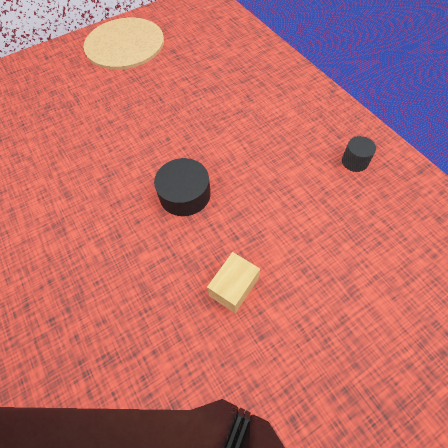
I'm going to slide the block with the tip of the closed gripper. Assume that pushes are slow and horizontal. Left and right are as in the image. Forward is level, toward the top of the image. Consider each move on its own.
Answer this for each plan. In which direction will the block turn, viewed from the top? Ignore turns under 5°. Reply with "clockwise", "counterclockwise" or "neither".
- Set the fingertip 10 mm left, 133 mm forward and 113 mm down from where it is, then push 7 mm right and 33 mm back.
clockwise
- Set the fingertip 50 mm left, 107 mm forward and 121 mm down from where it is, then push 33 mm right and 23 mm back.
counterclockwise
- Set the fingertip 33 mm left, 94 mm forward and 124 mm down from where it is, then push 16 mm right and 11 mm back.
counterclockwise
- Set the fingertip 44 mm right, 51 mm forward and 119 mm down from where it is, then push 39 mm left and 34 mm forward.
neither
